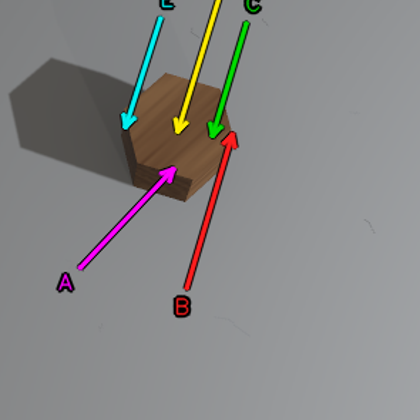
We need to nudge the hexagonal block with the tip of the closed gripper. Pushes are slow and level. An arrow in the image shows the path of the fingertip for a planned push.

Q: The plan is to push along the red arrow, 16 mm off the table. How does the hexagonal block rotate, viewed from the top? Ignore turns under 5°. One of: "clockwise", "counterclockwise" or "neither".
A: counterclockwise

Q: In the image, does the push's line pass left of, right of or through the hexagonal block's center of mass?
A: Right of it

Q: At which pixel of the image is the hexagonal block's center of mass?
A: (175, 139)

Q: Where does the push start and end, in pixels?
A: From (186, 288) to (232, 134)
